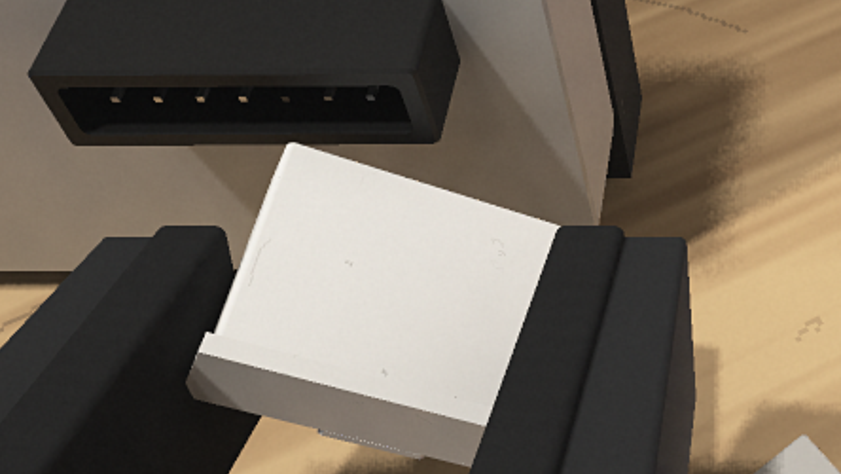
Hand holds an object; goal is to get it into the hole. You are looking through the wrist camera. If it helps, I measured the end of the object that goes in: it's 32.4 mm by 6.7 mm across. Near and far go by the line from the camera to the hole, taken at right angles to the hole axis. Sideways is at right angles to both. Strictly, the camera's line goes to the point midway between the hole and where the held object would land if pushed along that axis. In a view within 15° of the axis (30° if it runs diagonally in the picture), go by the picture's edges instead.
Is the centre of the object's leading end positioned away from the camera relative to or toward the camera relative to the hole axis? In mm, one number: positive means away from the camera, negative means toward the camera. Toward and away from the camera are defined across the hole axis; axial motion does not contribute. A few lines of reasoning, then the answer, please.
Leading end at (440, 208), hole at (238, 110)
Gap along the axis ≈ 3.7 mm
Pushed straight in, it lands at (448, 179)
Its miss has a component of 16.7 px away from the camera
Scale that way ≈ 5.87 px/mm
Offset = 16.7 / 5.87 = 2.8 mm
Final answer: +2.8
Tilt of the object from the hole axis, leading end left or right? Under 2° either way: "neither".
neither
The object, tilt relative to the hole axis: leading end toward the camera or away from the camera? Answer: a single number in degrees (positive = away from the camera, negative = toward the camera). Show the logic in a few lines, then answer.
If it were straight, the object would be seen about 56° from end-on
It's seen about 52° from end-on
Its tail end leans 56 - 52 = 4° toward the camera, so its leading end points away from the camera
Final answer: +4
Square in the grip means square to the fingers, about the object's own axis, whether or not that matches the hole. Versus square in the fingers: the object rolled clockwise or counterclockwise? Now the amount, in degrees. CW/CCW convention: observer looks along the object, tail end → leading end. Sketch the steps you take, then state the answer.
Across its leading end, its midline runs from (280, 159) to (589, 254)
Square in the fingers, that would run from (280, 212) to (600, 205)
So it's rolled about 29° clockwise
Final answer: Clockwise, 29°
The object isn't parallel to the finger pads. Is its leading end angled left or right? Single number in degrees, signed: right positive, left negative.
-1
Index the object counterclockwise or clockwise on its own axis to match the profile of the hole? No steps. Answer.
Counterclockwise
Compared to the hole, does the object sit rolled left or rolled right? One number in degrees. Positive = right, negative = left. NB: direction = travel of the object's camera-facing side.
+29
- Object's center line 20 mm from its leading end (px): (396, 379)
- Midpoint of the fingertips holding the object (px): (406, 322)
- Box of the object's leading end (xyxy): [271, 138, 601, 272]
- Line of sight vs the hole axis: 54°
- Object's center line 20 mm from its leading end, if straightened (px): (396, 388)
